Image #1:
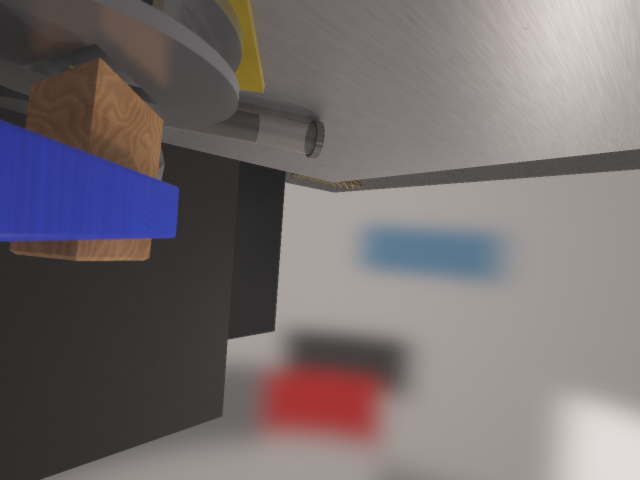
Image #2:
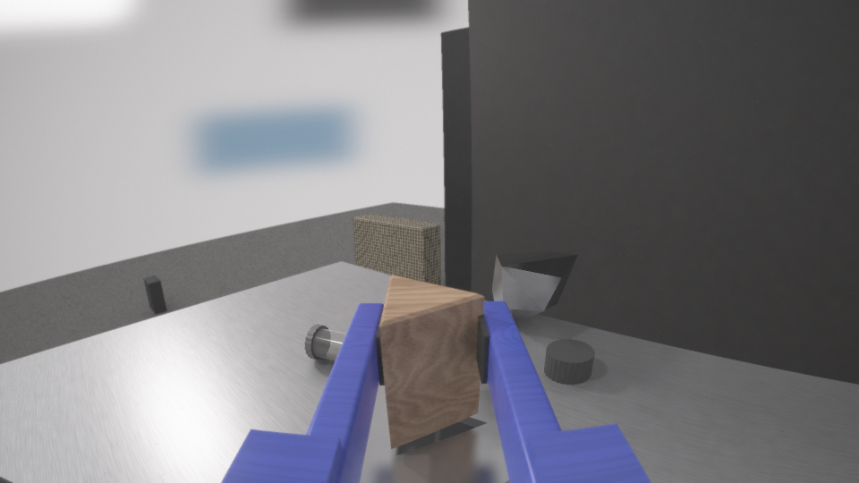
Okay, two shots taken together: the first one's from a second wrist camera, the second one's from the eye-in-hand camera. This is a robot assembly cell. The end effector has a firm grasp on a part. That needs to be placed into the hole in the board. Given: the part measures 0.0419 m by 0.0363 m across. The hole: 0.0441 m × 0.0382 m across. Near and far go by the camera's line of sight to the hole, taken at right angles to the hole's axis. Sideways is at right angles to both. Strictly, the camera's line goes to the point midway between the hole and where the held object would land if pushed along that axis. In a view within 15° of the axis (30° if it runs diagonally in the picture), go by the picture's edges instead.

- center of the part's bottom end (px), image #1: [102, 88]
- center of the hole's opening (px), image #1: [95, 76]
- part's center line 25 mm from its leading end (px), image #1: [94, 158]
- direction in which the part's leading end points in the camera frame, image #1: [0.07, -1.00, 0.07]
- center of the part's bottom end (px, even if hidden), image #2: [422, 416]
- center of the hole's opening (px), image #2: [430, 423]
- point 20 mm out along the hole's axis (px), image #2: [429, 387]
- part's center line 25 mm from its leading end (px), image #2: [421, 372]
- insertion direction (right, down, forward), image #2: [0.02, 0.97, 0.25]
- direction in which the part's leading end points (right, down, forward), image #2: [0.02, 0.95, 0.32]
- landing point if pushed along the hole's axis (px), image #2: [422, 424]
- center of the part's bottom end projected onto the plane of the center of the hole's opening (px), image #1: [103, 75]

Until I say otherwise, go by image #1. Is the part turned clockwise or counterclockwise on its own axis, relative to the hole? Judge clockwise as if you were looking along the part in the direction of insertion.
counterclockwise

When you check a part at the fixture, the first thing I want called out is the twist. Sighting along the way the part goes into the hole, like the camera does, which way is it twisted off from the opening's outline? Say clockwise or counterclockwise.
counterclockwise

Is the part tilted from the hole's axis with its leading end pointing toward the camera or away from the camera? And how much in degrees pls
away, 4°

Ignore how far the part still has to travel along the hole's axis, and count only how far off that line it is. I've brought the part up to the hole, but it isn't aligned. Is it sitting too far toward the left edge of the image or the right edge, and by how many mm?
The right edge, 2 mm

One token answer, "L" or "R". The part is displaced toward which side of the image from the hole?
R

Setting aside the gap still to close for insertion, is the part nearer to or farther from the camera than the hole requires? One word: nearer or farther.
nearer

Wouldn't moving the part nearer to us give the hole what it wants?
No

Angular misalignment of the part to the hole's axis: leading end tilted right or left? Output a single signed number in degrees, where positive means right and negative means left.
2

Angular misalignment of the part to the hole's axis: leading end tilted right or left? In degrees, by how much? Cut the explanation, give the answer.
right, 2°

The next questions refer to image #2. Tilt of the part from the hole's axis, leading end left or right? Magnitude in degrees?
0°
